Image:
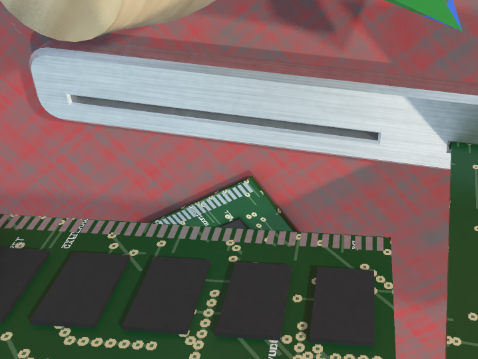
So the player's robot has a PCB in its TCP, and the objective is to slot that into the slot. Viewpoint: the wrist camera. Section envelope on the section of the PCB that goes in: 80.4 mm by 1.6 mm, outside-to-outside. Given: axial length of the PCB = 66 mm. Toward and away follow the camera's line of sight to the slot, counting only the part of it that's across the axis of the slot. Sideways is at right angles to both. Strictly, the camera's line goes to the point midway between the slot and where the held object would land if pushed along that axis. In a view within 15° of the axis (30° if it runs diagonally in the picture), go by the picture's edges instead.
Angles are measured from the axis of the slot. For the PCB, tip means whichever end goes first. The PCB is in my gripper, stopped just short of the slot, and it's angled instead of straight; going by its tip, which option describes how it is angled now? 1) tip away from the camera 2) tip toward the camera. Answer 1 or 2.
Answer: 1

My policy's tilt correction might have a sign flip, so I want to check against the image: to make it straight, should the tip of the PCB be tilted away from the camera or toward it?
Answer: The tip should be tilted toward the camera.

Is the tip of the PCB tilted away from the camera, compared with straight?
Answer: Yes

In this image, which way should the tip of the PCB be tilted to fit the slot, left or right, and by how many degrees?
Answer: Right, 5 degrees

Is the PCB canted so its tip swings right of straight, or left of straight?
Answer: Left

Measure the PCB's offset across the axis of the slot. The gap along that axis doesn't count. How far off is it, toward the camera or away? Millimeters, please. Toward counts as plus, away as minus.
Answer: +6.5 mm

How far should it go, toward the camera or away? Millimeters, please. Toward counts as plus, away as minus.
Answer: -6.5 mm

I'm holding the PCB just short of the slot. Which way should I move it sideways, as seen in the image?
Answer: Left.

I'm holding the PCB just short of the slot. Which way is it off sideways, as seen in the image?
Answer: Right.

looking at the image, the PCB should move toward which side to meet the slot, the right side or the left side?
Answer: the left side
